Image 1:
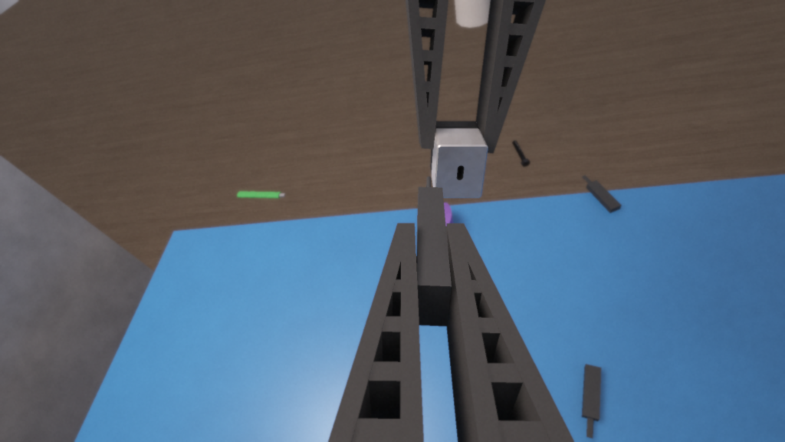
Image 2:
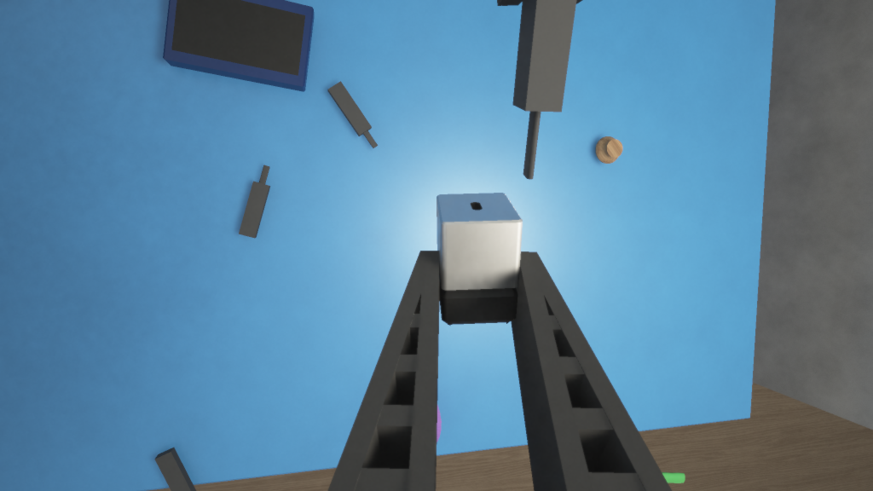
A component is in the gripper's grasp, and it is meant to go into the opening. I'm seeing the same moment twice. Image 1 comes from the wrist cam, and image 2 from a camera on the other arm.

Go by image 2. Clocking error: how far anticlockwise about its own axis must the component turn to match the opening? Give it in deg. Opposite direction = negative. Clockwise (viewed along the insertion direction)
0
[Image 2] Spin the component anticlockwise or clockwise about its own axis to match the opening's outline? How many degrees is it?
0°
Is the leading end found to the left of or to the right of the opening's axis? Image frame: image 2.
Right
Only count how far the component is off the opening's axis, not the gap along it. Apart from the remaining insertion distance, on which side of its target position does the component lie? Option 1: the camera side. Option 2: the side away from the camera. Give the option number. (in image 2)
2
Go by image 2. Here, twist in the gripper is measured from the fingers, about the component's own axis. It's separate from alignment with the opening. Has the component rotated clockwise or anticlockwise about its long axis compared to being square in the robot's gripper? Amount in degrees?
0°
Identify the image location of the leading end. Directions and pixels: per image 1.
(428,182)
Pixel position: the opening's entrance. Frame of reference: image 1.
(460,172)
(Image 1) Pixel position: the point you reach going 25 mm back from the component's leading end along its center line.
(430,227)
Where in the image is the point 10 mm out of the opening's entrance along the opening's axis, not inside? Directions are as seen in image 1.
(464,187)
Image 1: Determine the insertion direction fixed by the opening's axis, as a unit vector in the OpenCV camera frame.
[0.01, -0.55, 0.83]
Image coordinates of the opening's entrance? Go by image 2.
(476,206)
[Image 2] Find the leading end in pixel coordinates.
(527,176)
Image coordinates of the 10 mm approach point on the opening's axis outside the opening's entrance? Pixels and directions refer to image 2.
(477,158)
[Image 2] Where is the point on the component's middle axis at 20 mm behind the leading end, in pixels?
(539,72)
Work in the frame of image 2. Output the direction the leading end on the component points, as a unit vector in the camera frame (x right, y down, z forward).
[-0.03, 0.92, 0.39]
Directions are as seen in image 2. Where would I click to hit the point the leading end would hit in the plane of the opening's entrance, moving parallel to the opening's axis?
(526,204)
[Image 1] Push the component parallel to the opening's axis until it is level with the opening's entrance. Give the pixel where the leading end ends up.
(427,173)
